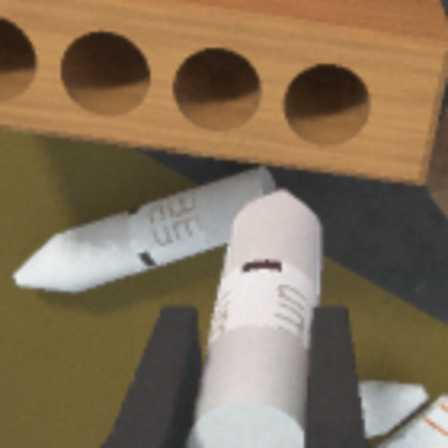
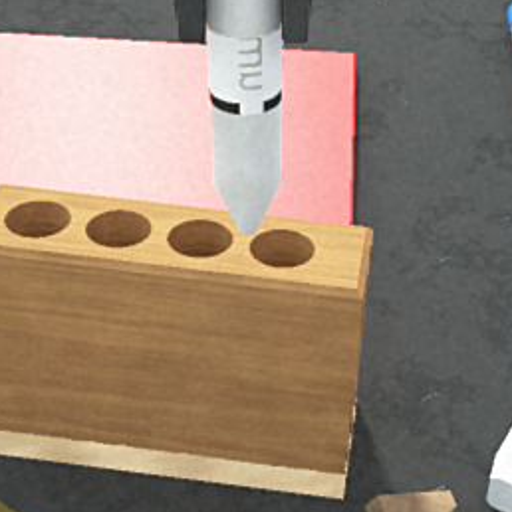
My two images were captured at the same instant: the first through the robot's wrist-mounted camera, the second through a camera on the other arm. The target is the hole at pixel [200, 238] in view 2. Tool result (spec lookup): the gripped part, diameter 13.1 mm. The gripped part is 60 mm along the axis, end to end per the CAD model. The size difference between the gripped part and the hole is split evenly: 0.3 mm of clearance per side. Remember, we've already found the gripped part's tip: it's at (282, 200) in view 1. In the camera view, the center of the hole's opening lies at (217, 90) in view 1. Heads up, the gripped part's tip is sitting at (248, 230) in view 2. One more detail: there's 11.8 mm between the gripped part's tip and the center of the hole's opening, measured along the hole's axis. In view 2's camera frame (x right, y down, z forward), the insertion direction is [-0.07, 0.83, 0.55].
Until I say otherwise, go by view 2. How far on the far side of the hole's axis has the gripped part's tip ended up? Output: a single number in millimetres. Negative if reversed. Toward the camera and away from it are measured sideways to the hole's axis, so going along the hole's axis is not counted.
-13
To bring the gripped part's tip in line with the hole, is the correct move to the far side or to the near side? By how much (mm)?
Far side, 13 mm
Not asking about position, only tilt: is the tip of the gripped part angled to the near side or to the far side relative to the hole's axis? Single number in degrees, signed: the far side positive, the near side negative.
1
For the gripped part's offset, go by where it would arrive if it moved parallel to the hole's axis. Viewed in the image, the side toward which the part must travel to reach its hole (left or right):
Left
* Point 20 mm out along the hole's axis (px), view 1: (208, 141)
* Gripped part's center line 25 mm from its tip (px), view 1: (270, 283)
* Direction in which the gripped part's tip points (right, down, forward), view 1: [0.01, -0.51, 0.86]
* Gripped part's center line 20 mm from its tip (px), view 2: (246, 144)
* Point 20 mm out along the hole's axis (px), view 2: (201, 157)
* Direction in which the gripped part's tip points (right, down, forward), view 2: [-0.03, 0.82, 0.57]
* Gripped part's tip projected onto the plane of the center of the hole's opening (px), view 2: (246, 278)
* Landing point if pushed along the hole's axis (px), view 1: (283, 168)
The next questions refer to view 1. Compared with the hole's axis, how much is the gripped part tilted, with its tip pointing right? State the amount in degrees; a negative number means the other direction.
2
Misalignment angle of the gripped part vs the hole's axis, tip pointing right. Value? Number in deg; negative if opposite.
2
